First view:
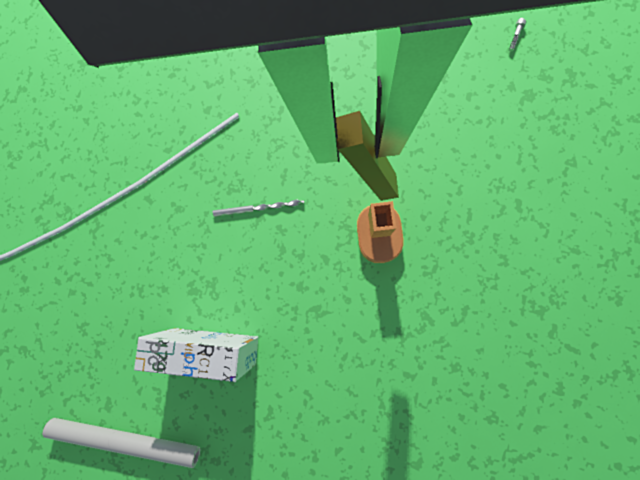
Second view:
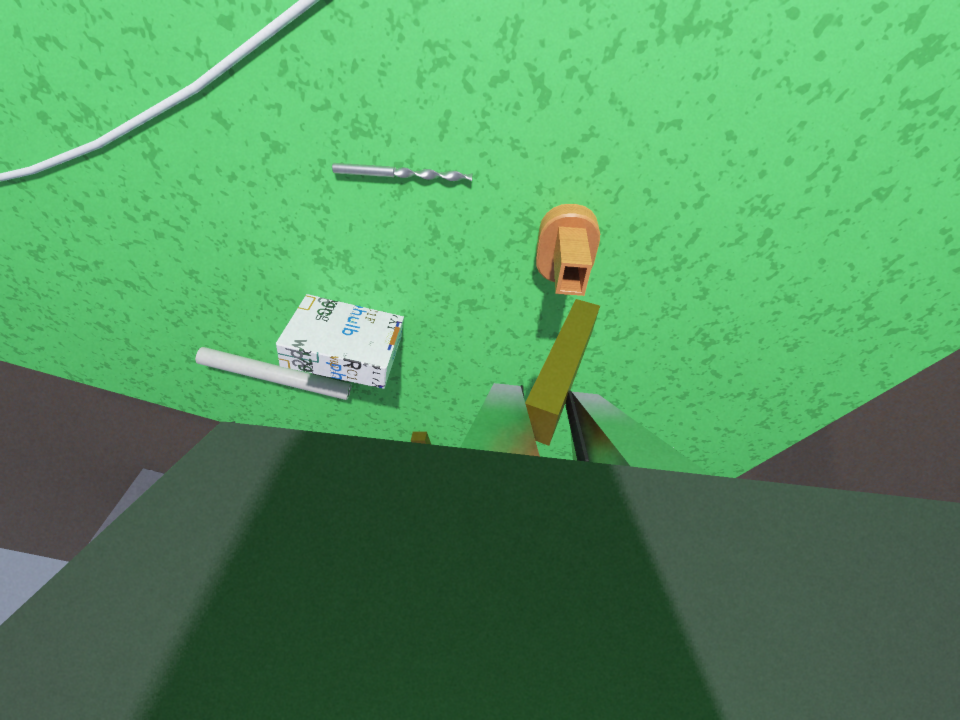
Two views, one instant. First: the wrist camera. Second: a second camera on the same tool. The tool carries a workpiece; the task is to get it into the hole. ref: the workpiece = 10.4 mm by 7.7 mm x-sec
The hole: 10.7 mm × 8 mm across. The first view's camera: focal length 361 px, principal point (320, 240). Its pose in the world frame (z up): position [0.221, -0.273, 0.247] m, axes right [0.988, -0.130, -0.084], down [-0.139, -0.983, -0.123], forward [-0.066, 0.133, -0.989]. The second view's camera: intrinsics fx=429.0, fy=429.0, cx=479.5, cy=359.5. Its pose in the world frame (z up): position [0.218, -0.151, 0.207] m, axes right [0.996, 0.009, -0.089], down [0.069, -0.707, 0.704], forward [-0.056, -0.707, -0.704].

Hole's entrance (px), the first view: (383, 216)
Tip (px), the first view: (388, 187)
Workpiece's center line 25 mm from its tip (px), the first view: (372, 164)
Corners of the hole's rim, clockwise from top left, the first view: (373, 206), (390, 204), (393, 225), (376, 227)
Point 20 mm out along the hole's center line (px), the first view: (387, 207)
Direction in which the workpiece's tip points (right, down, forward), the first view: [0.39, 0.19, 0.90]
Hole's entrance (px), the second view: (573, 279)
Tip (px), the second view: (584, 316)
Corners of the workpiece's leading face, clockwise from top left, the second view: (575, 298), (600, 305), (591, 333), (568, 326)
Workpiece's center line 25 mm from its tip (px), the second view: (564, 360)
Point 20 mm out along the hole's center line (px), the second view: (577, 313)
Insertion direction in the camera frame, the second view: [0.09, -0.70, 0.70]
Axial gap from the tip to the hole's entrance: 0.0293 m
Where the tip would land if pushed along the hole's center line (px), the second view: (577, 265)
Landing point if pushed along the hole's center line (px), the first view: (382, 203)
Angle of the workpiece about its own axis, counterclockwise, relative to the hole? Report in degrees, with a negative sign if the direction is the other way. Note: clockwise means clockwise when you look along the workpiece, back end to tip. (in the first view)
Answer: -1
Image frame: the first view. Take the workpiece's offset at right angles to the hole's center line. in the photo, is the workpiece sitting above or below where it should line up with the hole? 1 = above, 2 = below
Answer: 1
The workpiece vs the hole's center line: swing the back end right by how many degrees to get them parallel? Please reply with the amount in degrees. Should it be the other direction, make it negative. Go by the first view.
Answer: 18
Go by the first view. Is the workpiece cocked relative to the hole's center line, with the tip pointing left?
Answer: No
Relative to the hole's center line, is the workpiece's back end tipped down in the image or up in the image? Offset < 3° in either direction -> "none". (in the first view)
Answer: Up
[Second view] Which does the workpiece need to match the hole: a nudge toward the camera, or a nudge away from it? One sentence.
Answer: It needs a nudge away from the camera.
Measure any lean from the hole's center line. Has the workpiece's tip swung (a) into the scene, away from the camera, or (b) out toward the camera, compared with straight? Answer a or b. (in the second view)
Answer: a
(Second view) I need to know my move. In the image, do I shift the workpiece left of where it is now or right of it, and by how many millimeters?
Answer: Left of it, 2.1 mm
